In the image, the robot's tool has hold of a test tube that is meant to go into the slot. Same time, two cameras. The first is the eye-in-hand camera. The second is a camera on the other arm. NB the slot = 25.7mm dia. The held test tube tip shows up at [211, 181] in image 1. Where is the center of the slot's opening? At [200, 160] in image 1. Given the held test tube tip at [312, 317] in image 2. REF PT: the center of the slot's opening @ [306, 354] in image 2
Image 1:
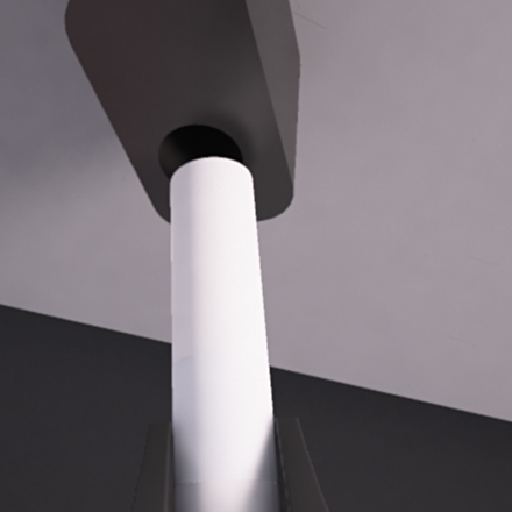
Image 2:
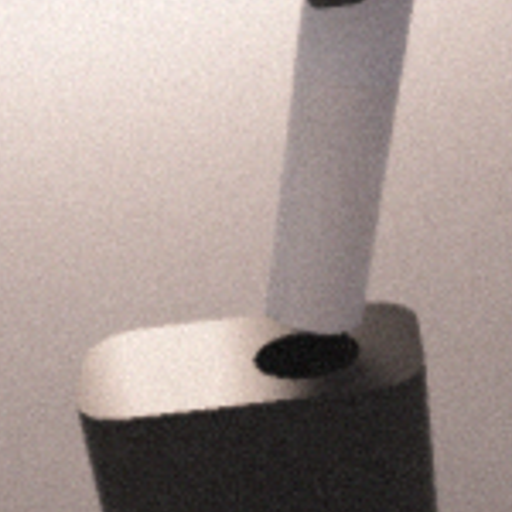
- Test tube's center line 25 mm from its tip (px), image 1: [214, 256]
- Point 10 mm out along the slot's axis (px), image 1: [195, 183]
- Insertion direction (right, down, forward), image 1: [0.14, -0.78, 0.61]
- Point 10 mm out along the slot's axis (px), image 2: [301, 315]
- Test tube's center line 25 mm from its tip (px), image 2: [327, 214]
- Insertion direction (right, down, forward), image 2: [0.12, 0.82, 0.56]
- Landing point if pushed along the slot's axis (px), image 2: [315, 346]
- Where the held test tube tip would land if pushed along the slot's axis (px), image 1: [214, 165]
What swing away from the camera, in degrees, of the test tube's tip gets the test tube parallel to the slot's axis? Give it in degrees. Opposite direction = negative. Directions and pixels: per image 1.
+11
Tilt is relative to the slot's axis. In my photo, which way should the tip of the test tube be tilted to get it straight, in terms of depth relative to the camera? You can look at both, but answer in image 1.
Away from the camera
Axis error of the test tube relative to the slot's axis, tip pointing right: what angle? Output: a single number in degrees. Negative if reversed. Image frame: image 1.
-11
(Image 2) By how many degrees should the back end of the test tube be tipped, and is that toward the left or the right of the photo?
15°, toward the left.
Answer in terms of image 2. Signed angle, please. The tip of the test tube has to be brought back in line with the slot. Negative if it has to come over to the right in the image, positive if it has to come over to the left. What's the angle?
-15°
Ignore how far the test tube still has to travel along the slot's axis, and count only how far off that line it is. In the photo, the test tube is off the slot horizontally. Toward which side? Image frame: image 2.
The right side
